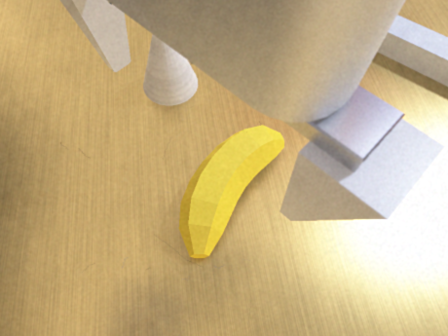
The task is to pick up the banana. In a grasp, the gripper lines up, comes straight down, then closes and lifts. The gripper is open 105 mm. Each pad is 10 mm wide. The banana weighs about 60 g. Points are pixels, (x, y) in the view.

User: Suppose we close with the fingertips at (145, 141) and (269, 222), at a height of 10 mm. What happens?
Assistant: It's held firmly, and lifts cleanly.
